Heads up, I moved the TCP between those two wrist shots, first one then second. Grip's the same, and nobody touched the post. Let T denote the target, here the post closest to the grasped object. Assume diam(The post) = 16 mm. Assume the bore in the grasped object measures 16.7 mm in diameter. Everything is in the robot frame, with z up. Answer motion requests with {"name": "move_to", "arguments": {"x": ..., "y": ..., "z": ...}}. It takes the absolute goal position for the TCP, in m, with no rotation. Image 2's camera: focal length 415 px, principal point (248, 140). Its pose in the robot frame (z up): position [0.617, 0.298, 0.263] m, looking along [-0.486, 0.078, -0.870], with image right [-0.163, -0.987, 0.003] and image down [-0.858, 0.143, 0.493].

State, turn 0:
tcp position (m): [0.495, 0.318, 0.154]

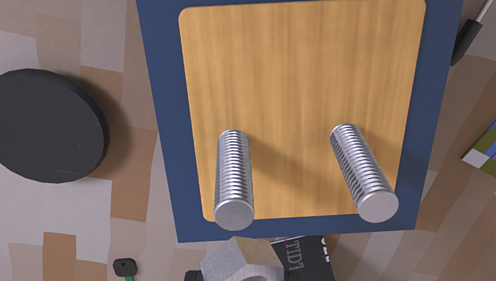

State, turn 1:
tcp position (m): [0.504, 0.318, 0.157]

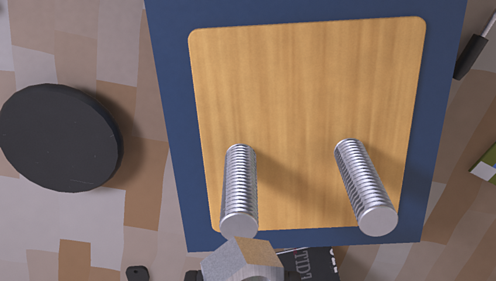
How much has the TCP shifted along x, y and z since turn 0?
[0.009, 0.000, 0.003]

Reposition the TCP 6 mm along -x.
{"name": "move_to", "arguments": {"x": 0.498, "y": 0.318, "z": 0.157}}

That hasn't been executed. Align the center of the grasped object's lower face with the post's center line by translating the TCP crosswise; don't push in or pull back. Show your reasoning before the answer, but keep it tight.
Now at [0.504, 0.318, 0.157]
Move by [0.003, -0.001, 0.000]
x: 0.504 + 0.003 = 0.507
y: 0.318 - 0.001 = 0.317
z: 0.157 + 0.000 = 0.157
Answer: {"name": "move_to", "arguments": {"x": 0.507, "y": 0.317, "z": 0.157}}
